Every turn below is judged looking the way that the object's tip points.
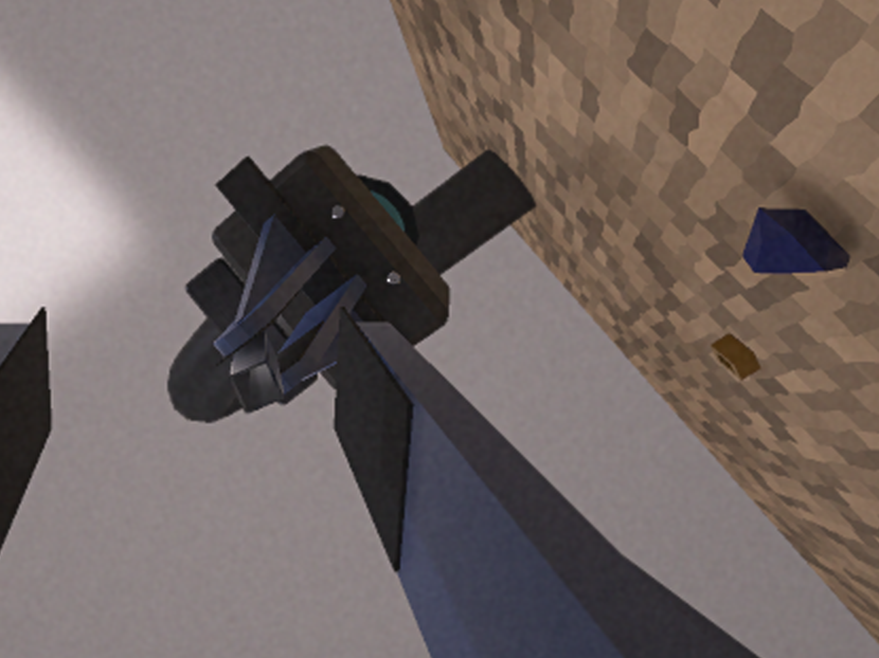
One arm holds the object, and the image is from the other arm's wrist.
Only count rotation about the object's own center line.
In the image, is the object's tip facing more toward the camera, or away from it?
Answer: toward
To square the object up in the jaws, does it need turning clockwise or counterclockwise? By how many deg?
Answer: clockwise, 15 degrees
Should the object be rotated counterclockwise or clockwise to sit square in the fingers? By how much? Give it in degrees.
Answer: clockwise, 15 degrees
